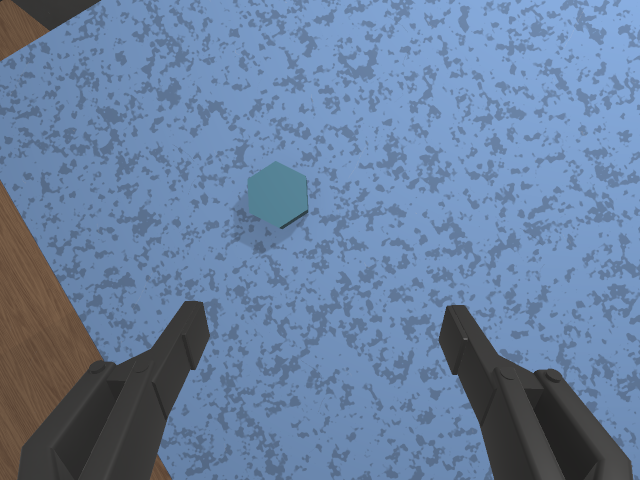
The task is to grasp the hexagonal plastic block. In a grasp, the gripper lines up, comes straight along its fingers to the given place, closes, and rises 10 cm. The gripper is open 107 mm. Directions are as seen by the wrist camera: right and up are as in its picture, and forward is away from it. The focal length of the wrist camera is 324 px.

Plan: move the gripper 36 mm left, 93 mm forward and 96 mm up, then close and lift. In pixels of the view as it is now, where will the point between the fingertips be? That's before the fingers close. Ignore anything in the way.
(274, 160)

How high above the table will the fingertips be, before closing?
22 mm

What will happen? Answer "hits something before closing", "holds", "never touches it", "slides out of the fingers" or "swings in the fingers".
slides out of the fingers

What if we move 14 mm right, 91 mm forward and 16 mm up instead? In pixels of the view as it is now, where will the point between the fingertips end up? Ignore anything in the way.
(341, 267)

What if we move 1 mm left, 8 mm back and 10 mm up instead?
(321, 302)
